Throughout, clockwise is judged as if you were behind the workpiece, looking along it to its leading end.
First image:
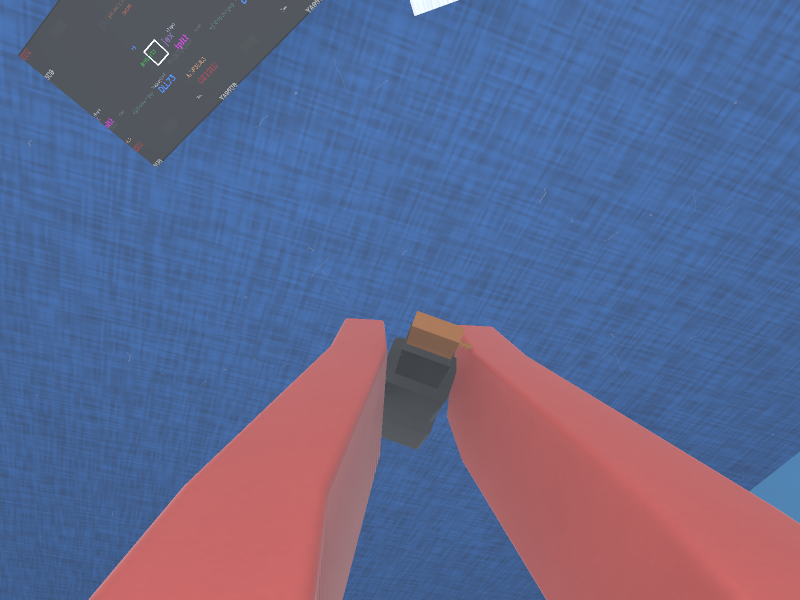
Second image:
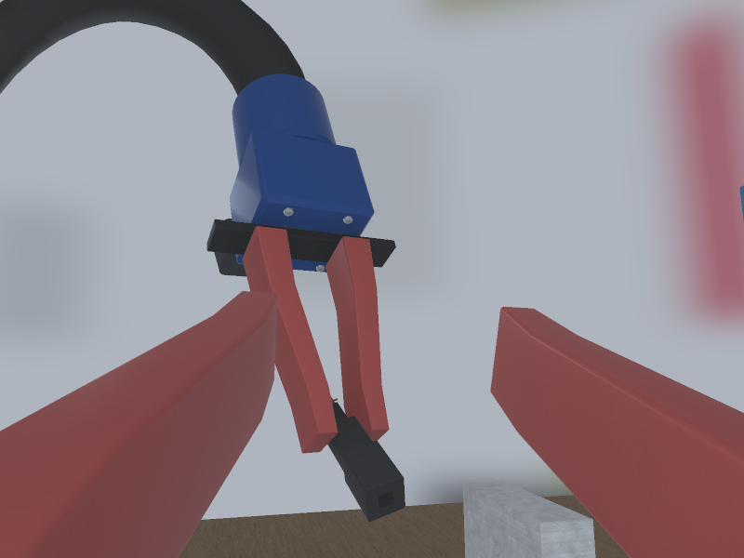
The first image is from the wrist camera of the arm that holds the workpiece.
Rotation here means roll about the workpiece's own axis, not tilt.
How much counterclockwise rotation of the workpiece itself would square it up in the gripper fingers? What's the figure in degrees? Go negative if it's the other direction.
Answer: +17.7

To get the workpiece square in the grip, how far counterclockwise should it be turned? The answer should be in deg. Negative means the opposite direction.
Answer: +17.7

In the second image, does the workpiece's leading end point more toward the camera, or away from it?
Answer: Toward

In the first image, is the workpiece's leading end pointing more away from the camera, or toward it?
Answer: Away
